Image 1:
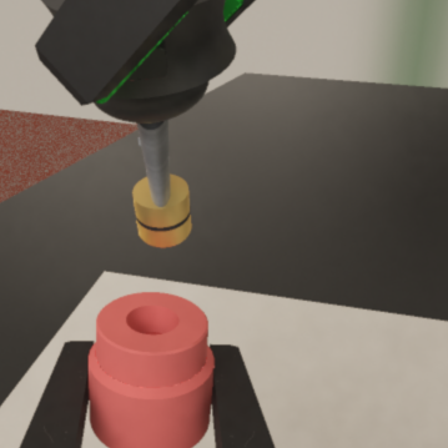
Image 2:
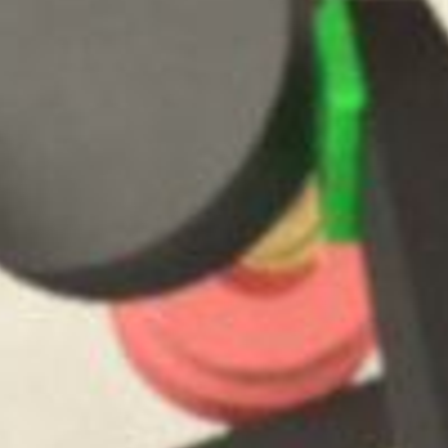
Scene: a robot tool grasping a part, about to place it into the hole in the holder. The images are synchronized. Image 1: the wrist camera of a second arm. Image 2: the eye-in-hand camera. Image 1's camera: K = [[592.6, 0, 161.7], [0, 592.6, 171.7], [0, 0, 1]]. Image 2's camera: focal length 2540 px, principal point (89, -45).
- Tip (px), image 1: (164, 229)
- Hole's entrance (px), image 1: (152, 319)
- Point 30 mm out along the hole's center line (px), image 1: (156, 176)
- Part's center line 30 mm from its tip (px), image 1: (148, 87)
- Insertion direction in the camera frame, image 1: [-0.03, 0.95, 0.32]
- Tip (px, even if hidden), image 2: (279, 204)
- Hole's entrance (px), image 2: (261, 234)
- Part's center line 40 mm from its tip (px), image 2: (100, 67)
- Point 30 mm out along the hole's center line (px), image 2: (288, 145)
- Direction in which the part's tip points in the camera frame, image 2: [0.34, 0.29, 0.89]
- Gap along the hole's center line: 19.7 mm
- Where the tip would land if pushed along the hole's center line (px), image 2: (262, 258)
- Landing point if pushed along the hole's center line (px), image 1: (161, 321)
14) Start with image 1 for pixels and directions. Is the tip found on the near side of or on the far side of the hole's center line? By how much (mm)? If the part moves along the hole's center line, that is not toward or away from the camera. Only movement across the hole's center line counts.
Near side, 0.6 mm
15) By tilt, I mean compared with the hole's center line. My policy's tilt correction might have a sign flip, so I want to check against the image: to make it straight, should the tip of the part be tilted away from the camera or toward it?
The tip should be tilted toward the camera.
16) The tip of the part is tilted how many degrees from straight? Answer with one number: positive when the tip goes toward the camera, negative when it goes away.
-19°
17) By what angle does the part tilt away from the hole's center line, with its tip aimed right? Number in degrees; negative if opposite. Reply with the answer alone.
6
